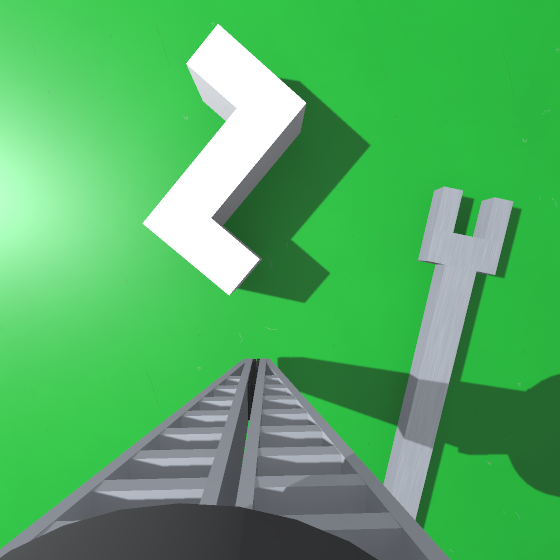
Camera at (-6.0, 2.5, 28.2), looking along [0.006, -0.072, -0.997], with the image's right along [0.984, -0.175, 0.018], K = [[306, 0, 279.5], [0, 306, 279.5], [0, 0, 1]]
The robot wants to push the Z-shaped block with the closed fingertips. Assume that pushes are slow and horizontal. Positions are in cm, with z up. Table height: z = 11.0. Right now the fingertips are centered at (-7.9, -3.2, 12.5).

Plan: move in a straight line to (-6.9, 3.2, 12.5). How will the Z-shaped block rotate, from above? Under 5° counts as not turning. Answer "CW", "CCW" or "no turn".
no turn
